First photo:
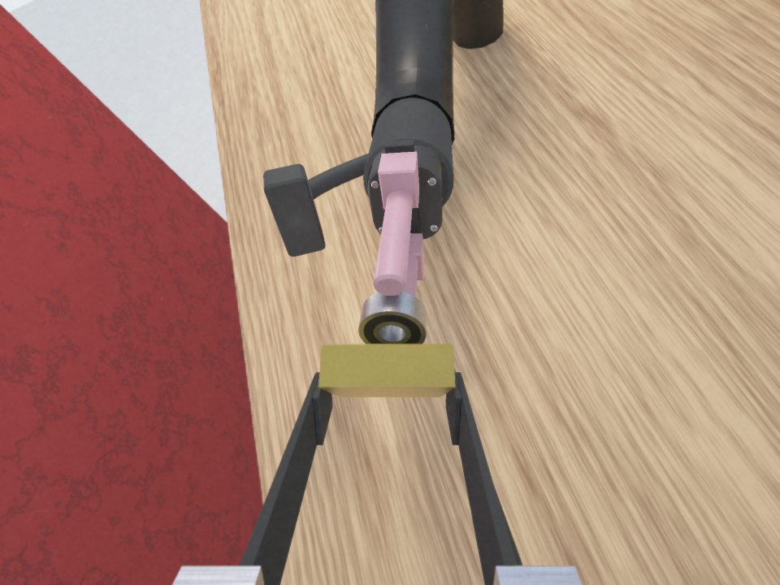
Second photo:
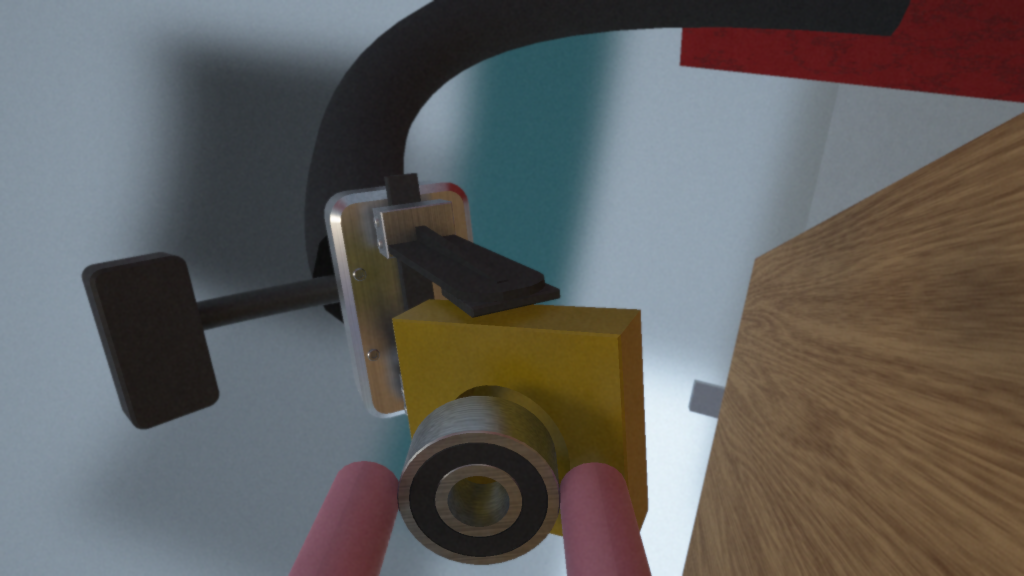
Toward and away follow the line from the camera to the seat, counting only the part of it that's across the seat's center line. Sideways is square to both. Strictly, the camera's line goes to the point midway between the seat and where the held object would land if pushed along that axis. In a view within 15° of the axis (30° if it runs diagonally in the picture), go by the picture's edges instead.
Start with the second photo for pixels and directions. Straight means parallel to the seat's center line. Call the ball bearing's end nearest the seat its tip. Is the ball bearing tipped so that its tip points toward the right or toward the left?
Its tip points toward the left.

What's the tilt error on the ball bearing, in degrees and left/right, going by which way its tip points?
21° left

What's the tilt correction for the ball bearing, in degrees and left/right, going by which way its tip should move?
21° right

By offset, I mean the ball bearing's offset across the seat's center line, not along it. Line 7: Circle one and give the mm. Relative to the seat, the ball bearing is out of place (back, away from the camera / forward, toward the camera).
Forward, toward the camera, 2.9 mm

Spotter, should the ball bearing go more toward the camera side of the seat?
No

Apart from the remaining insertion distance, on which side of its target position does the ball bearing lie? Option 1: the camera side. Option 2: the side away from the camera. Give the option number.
1
